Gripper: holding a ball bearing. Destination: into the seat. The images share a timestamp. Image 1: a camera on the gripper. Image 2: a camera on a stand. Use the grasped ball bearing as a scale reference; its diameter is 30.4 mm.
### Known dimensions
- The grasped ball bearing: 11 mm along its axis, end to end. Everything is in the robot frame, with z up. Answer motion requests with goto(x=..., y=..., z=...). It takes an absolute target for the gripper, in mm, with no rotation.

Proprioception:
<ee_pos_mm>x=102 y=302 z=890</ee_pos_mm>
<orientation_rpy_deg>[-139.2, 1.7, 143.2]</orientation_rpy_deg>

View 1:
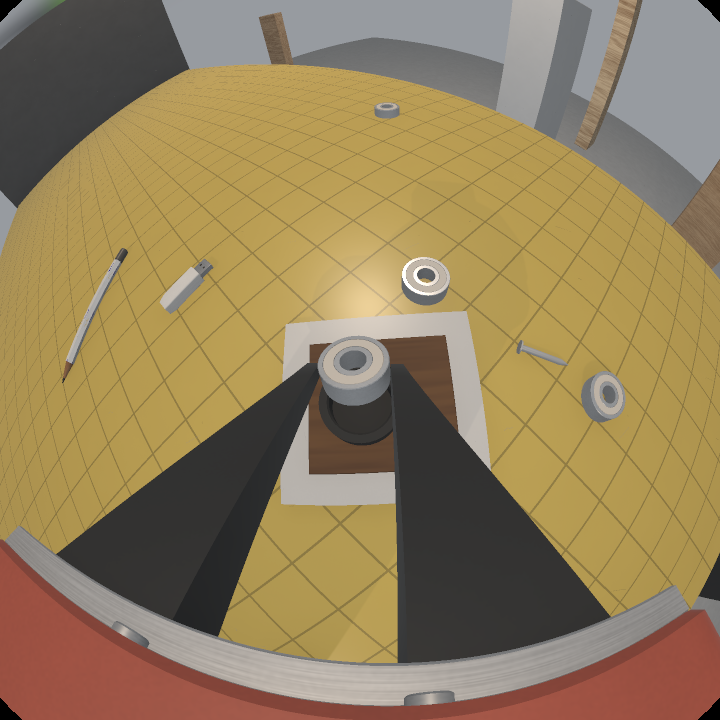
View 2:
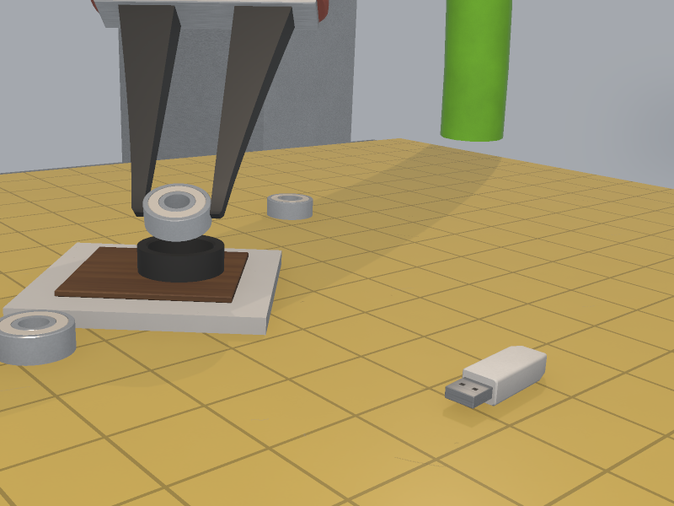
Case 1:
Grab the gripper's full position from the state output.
x=102 y=302 z=890

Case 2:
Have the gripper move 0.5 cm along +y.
goto(x=102, y=307, z=890)
